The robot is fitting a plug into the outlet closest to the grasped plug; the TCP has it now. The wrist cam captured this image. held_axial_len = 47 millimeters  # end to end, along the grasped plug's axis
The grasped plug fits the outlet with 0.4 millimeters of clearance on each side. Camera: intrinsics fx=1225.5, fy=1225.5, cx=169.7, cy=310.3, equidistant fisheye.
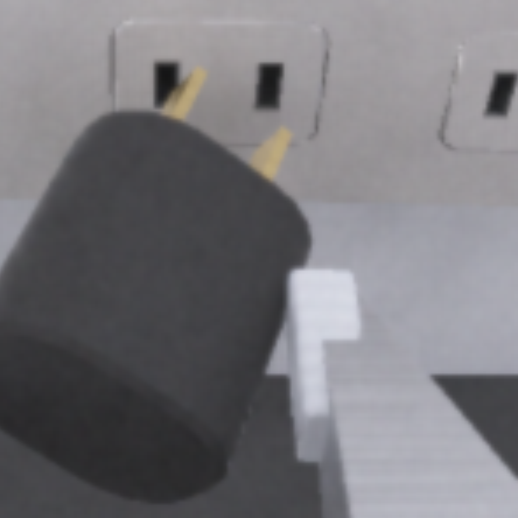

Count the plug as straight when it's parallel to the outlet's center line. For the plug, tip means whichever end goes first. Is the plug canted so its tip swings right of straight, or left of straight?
Right

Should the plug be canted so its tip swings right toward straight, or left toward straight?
Left

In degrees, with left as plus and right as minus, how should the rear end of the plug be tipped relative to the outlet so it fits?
-20°

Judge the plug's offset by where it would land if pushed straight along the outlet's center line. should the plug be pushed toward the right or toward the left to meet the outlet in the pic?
toward the left

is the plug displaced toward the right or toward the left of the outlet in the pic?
toward the right

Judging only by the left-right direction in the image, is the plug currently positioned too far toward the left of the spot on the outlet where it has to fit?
No

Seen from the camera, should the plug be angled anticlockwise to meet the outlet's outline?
Yes

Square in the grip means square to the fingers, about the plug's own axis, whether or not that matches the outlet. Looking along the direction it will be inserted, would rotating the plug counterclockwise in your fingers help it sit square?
Yes
